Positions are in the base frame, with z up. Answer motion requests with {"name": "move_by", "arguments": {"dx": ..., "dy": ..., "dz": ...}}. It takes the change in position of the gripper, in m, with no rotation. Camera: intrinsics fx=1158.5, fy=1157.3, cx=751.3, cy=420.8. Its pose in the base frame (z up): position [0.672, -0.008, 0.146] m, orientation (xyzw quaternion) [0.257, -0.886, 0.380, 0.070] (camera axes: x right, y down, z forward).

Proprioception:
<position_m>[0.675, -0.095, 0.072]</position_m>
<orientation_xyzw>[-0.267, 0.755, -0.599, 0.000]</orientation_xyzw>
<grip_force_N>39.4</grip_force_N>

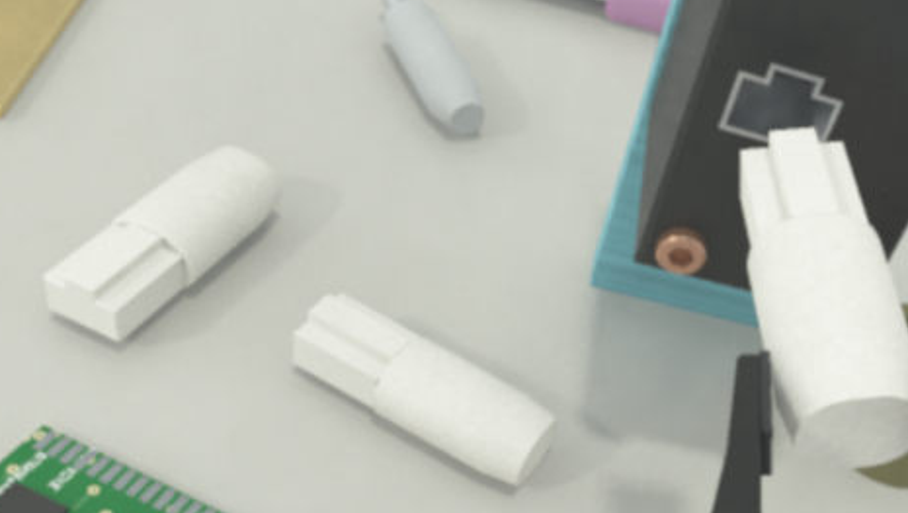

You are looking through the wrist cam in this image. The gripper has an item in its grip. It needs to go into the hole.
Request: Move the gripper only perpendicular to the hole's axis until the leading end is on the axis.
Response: {"name": "move_by", "arguments": {"dx": 0.000, "dy": 0.000, "dz": -0.002}}
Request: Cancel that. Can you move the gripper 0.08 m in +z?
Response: {"name": "move_by", "arguments": {"dx": 0.000, "dy": 0.000, "dz": 0.080}}
